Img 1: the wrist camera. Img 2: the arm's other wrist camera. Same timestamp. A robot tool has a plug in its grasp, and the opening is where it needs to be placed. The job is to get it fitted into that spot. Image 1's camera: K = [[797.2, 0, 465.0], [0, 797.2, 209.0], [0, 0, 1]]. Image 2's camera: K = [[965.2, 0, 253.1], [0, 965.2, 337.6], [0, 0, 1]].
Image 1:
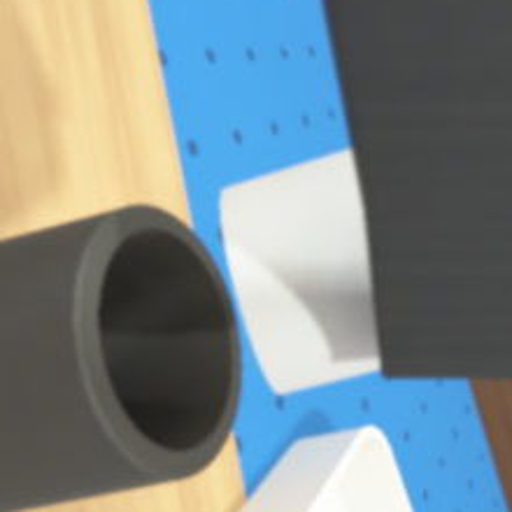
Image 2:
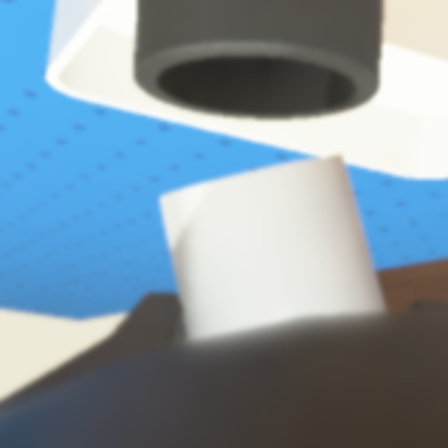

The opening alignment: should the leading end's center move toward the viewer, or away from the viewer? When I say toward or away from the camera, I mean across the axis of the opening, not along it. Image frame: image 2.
away
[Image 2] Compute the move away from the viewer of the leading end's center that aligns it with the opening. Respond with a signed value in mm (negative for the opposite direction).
+4
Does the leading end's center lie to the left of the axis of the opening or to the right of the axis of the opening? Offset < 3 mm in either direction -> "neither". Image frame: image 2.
neither
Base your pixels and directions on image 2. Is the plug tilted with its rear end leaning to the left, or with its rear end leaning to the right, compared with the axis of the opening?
right
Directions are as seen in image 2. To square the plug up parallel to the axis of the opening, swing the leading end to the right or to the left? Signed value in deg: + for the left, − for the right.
-16
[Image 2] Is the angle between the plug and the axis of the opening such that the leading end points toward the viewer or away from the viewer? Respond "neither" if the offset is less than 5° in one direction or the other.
toward
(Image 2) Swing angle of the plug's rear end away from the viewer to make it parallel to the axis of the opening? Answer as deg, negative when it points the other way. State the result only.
-9
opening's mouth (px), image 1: (173, 336)
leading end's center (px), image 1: (254, 290)
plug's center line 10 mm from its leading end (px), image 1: (340, 266)
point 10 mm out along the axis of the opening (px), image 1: (249, 318)
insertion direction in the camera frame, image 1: [-0.95, 0.24, 0.19]
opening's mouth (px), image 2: (256, 88)
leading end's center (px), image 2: (251, 176)
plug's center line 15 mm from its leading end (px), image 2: (277, 290)
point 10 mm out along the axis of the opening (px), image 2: (253, 163)
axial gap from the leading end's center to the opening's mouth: 13 mm
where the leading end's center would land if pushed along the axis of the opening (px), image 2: (255, 79)
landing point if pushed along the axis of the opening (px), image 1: (156, 314)
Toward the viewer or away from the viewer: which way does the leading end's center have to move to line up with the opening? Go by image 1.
away
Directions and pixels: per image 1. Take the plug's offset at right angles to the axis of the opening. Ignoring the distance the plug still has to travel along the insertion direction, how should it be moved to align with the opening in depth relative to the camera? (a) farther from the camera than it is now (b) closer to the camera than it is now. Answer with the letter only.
a
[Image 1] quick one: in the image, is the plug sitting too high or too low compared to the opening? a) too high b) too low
a
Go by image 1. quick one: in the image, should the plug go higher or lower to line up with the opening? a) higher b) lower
b
